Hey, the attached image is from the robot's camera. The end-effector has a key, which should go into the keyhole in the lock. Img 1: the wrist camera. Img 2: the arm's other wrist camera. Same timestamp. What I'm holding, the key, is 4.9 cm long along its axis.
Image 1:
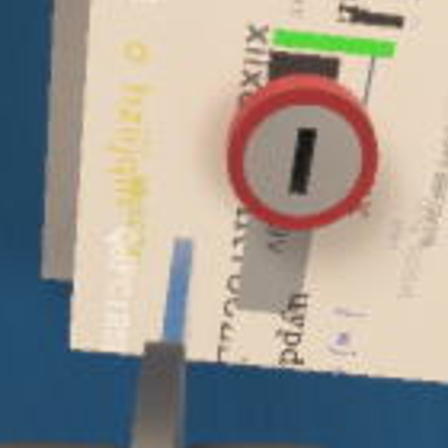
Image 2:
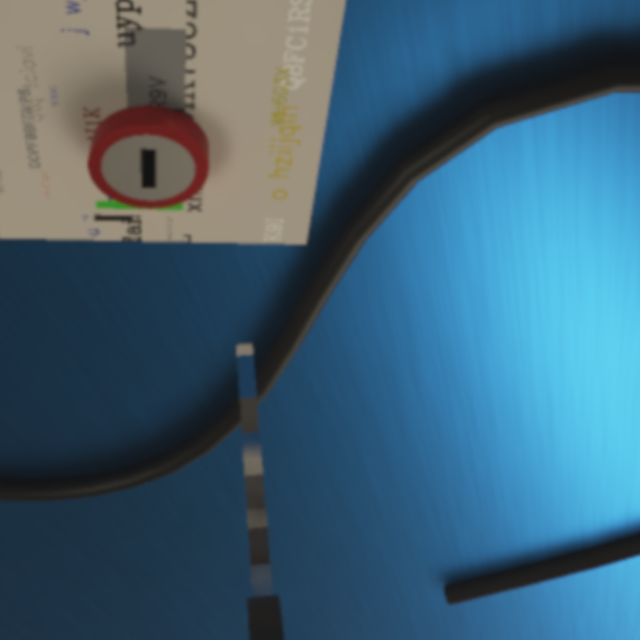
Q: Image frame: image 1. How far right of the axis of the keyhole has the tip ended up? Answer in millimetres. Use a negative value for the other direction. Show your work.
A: Tip at (185, 261), keyhole at (302, 161)
Gap along the axis ≈ 29.8 mm
Pushed straight in, it lands at (185, 144)
Its miss has a component of 115.0 px left
Scale that way ≈ 8.31 px/mm
Offset = 115.0 / 8.31 = 13.8 mm
So: -13.8
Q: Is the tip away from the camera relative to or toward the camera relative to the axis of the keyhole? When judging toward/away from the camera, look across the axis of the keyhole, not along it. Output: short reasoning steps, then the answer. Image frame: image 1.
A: Image 1: tip at (185, 261), keyhole at (302, 161)
Image 2: tip at (244, 349), keyhole at (148, 168)
Let g be the gap along the axis, d the offset away from image 1's camera, and s the offset to the right in image 1
s ≈ -13.8 mm
In image 1 it looks 7.6 mm out along the axis: 0.41 g + 0.91 d + 0.09 s = 7.6
In image 2 it looks 21.1 mm out along the axis: 0.73 g - 0.66 d + 0.2 s = 21.1
Solving: g = 29.5 mm, d = -3.6 mm
So: toward
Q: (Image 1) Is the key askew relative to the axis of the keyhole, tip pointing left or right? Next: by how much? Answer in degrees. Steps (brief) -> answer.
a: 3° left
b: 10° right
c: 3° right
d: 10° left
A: Tip at (185, 261)
30 mm back along its center line: (166, 425)
If it were straight, that would be at (184, 427)
The difference has a component of 18.2 px left
At about 11.75 px/mm, that's 18.2 / 11.75 = 1.5 mm
Its back end leans asin(1.5 / 30) = 3° that way, so its tip points right
So: c
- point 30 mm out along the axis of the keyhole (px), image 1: (321, 280)
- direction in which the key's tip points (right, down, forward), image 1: [0.05, -0.59, 0.80]
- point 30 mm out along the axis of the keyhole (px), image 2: (128, 347)
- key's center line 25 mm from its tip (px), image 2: (261, 576)
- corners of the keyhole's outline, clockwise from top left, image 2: (140, 148), (155, 148), (156, 188), (141, 187)
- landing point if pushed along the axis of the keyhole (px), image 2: (241, 174)
